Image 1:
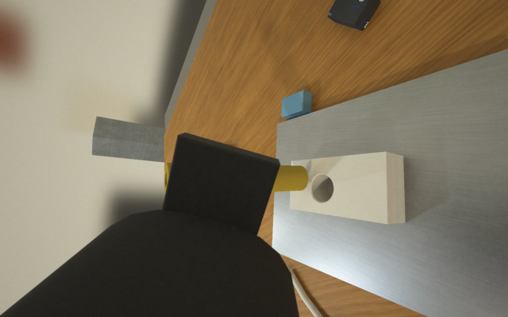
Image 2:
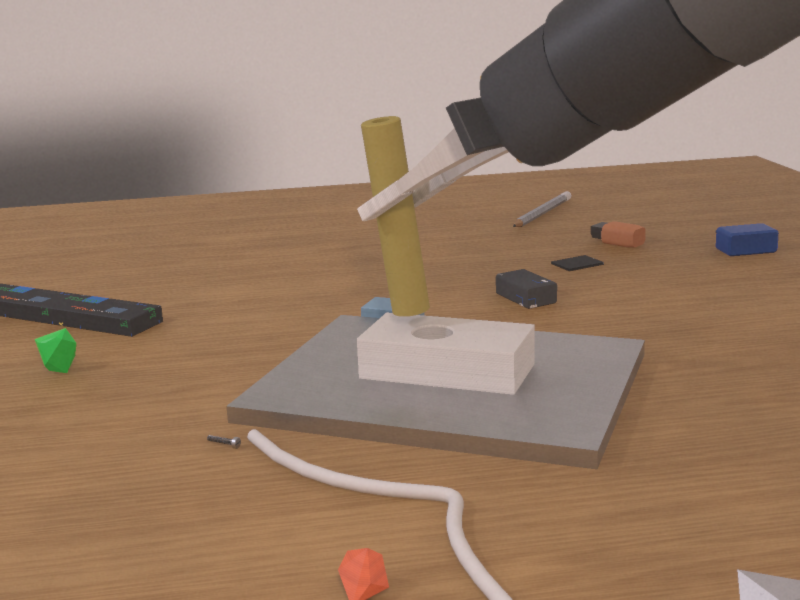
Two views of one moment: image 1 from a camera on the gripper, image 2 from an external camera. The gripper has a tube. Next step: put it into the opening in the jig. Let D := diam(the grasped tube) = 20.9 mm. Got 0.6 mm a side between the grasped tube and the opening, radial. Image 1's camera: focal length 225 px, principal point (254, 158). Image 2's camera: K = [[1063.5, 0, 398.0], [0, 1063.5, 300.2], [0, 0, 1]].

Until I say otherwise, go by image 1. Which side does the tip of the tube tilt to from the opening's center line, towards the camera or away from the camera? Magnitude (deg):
5° towards
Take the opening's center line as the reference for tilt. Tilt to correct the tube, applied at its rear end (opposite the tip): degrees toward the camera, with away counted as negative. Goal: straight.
5°
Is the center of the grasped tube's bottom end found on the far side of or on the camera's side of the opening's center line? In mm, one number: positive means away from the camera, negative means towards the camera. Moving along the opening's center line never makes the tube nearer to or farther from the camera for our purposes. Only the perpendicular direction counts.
15.2
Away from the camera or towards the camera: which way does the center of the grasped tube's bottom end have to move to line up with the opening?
Towards
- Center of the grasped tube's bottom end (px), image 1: (299, 178)
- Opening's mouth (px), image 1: (321, 188)
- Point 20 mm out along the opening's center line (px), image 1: (303, 186)
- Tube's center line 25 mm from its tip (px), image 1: (275, 178)
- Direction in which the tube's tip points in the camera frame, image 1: [0.88, 0.03, 0.47]
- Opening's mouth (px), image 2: (432, 331)
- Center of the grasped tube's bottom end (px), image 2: (411, 309)
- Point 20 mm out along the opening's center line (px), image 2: (431, 296)
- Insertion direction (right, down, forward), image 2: [0.04, 0.95, 0.31]
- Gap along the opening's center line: 9.2 mm
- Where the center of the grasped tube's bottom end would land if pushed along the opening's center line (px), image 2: (411, 325)
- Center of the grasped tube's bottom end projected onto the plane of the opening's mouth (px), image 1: (307, 178)
